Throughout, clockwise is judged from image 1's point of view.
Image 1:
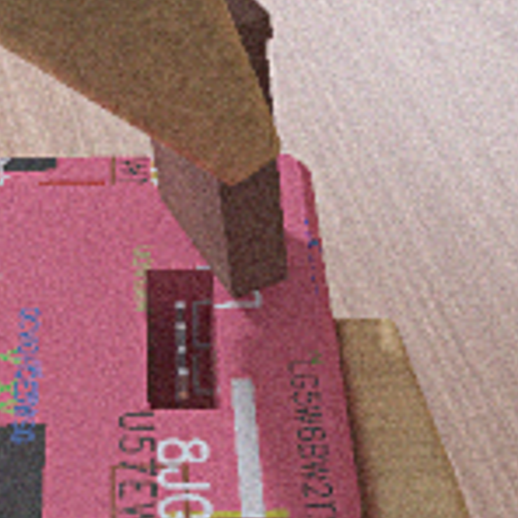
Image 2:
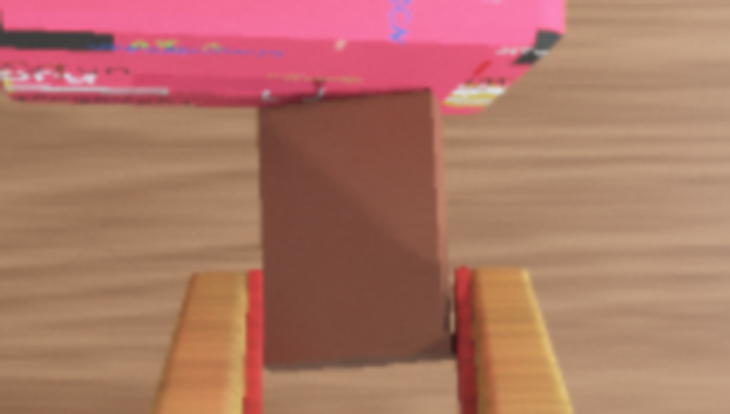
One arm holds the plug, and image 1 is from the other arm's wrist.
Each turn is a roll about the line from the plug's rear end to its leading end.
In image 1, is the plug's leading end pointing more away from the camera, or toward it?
away
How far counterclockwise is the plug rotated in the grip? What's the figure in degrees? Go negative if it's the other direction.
12
